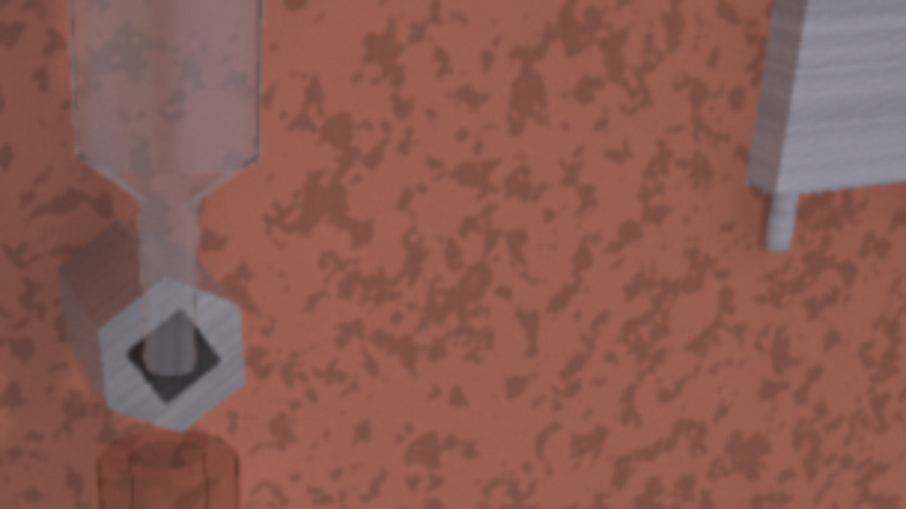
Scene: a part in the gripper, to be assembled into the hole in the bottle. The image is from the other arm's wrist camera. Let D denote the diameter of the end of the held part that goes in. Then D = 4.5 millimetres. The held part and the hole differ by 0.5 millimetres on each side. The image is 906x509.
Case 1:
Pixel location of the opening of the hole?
(167, 454)

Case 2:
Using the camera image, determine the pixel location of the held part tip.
(169, 366)

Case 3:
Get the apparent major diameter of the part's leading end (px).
49 px

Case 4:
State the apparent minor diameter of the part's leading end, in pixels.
17 px

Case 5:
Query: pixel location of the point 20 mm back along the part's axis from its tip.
(167, 82)

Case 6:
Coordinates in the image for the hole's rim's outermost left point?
(129, 455)

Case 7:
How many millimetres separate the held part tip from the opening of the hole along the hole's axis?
5.0 mm

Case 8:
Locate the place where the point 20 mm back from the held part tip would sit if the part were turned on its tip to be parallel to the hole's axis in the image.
(158, 80)

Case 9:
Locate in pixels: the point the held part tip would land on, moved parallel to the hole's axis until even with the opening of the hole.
(172, 430)

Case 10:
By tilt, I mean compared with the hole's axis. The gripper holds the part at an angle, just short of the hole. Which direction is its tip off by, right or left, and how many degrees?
Left, 2 degrees

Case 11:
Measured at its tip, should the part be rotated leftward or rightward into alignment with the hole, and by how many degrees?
Rightward, 2°

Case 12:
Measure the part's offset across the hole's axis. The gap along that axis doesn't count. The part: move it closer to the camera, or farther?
Closer
